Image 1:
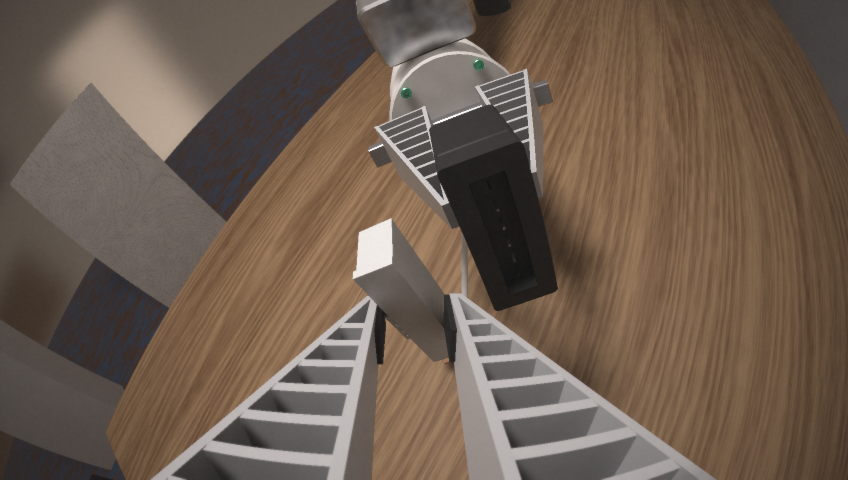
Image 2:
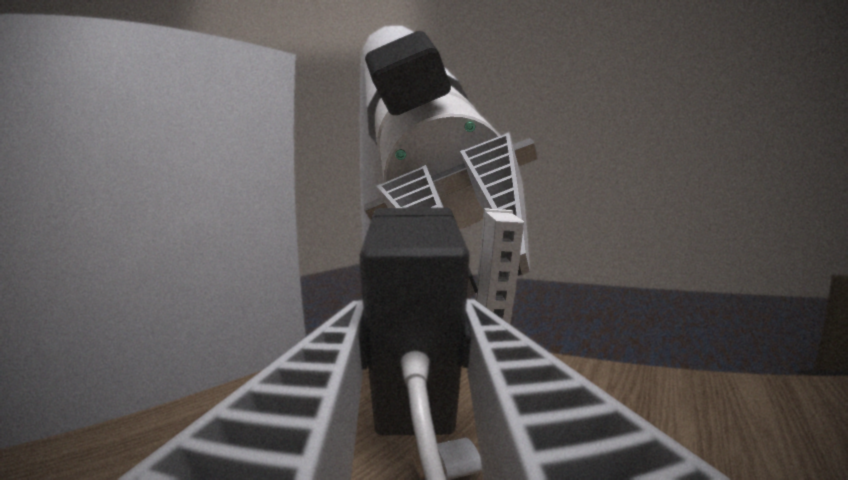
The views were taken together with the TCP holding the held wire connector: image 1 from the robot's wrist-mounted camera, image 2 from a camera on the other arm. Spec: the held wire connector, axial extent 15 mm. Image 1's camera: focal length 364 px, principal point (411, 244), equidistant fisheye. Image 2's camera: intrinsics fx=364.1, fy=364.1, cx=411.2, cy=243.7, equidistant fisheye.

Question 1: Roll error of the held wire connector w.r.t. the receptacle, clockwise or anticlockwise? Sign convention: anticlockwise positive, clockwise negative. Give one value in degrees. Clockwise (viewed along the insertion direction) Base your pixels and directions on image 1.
3.0
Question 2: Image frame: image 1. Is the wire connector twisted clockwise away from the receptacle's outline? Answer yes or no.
No
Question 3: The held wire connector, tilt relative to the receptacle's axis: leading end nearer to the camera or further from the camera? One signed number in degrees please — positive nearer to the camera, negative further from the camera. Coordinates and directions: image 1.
5.5
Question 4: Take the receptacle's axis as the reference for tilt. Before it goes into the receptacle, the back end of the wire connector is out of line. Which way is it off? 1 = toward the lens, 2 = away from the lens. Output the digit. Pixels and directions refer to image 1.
2
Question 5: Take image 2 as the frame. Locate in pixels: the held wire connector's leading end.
(502, 286)
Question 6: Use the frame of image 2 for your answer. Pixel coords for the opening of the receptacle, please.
(413, 295)
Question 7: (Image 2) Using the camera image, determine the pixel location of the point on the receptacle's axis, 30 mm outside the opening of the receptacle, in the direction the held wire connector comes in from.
(412, 255)
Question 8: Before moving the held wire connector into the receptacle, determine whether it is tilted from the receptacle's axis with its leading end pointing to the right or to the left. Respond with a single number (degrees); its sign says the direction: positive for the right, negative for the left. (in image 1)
-1.0
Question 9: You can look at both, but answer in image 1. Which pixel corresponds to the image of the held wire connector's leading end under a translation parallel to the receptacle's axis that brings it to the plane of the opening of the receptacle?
(412, 269)
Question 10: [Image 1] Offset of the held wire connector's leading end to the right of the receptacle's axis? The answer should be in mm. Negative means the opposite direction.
-25.8
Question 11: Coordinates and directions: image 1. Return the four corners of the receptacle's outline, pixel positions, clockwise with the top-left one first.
(468, 183), (505, 170), (537, 284), (509, 294)
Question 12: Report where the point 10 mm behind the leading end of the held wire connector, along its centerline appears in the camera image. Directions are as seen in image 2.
(495, 274)
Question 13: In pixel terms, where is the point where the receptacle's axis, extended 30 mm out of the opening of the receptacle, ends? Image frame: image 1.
(540, 333)
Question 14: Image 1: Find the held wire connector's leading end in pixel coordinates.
(412, 274)
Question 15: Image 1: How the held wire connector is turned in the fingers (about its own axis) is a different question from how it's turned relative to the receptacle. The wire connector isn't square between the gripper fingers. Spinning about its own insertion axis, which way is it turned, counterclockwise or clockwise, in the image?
counterclockwise
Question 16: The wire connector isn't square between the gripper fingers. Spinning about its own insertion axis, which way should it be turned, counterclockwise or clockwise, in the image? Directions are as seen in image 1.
clockwise
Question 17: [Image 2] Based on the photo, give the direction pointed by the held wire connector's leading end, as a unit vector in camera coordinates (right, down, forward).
[0.01, 0.26, -0.97]
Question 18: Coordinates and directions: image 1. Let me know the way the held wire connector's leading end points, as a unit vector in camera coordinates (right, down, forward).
[-0.06, -0.68, 0.73]
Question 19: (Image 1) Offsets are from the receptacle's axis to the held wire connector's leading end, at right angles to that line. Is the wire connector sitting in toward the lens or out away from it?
out
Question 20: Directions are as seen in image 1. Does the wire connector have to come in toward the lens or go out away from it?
in
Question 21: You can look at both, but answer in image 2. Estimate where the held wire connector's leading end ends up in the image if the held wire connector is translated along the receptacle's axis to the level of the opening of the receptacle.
(504, 289)
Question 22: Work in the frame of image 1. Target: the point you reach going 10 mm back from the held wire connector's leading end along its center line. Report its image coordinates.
(415, 305)
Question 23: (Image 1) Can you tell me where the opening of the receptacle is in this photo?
(508, 240)
